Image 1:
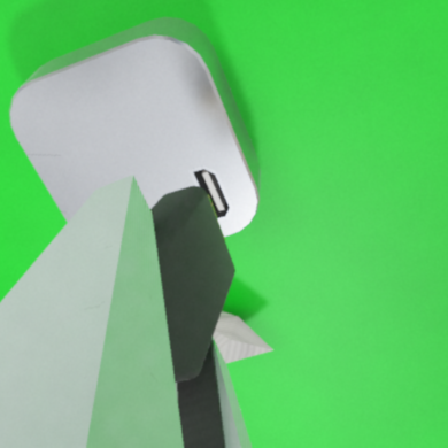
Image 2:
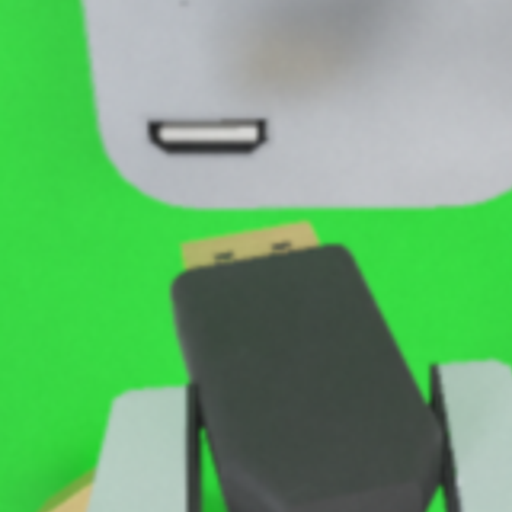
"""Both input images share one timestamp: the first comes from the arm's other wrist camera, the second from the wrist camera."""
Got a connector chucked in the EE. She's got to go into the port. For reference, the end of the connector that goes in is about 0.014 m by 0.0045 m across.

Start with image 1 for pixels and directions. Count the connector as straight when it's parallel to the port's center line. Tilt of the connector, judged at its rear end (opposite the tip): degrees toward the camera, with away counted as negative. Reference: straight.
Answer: 14.3°
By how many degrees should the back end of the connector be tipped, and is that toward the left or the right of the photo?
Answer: 7.8°, toward the right.
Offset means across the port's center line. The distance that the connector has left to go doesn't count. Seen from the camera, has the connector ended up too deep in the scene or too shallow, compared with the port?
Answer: Too shallow
